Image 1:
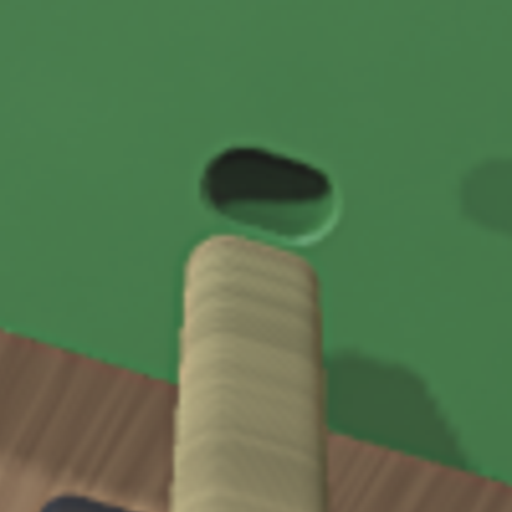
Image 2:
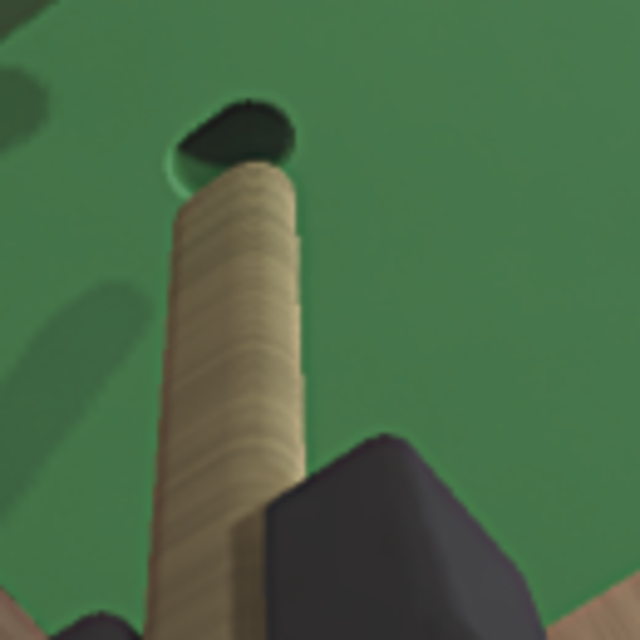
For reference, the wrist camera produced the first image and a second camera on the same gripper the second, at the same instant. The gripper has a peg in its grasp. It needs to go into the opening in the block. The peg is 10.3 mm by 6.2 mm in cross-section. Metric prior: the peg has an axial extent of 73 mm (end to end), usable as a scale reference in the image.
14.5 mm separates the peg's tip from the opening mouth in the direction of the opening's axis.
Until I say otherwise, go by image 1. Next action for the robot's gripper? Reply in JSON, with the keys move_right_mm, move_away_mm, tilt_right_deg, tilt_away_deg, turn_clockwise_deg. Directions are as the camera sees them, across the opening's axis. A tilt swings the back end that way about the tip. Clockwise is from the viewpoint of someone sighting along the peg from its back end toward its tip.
{"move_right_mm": 1.3, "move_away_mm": -0.3, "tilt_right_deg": 0, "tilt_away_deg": 0, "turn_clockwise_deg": 0}
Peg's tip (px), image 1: (253, 280)
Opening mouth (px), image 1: (270, 195)
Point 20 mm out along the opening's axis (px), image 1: (271, 311)
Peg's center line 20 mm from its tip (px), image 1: (252, 414)
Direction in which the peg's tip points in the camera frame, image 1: [0.00, -0.33, 0.95]
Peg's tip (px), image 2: (233, 213)
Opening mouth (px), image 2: (230, 152)
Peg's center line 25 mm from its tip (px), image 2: (230, 372)
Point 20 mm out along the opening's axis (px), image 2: (227, 260)
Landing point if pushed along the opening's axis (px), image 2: (235, 138)
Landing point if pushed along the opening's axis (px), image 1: (254, 199)
